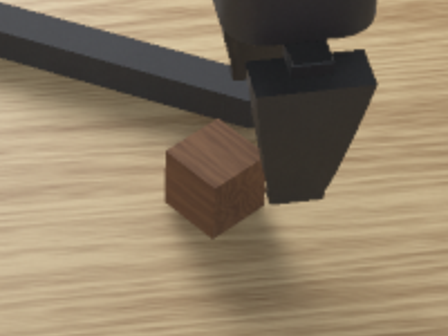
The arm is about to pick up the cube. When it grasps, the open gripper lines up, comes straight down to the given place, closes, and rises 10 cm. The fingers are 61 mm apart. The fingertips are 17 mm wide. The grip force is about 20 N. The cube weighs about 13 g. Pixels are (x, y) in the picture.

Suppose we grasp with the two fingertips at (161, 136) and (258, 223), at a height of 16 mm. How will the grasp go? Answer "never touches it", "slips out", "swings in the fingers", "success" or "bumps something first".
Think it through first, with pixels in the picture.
Way in: clear.
The fingers overlap it by 12 mm from their tips.
Width at the pads: 29 mm
Once gripped, the pads press on it head-on.
Weight: about 13 g
Center of mass: (215, 178), 4 mm horizontally from the middle of where it's gripped
The pads can hold that.
Answer: success
